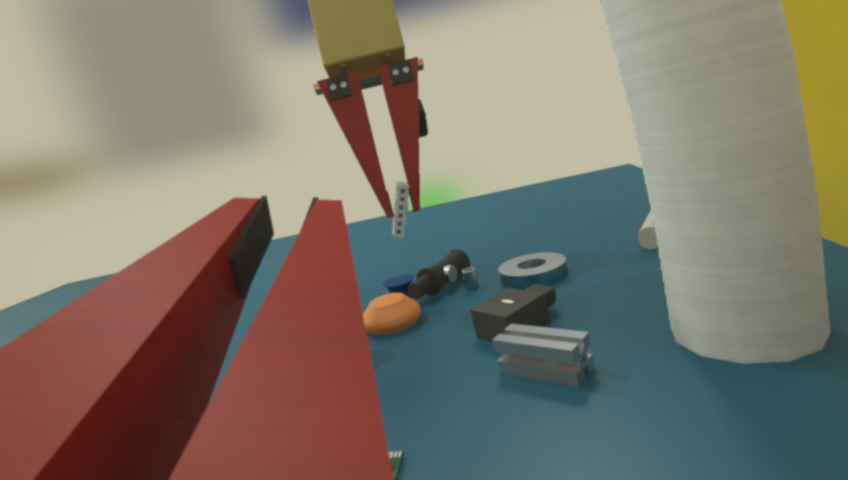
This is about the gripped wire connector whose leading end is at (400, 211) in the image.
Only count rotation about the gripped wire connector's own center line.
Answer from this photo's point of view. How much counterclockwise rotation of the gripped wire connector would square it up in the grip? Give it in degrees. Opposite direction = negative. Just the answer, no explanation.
20
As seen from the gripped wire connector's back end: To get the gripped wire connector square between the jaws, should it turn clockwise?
yes
